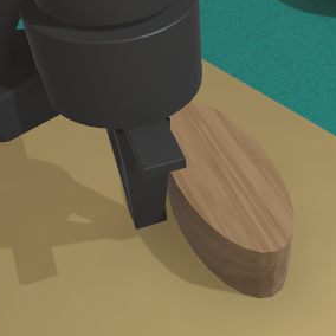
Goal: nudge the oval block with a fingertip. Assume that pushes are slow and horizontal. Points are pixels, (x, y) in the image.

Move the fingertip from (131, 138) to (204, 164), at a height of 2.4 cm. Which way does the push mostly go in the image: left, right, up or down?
right

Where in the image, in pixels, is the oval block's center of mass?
(223, 194)

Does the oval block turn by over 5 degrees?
Yes
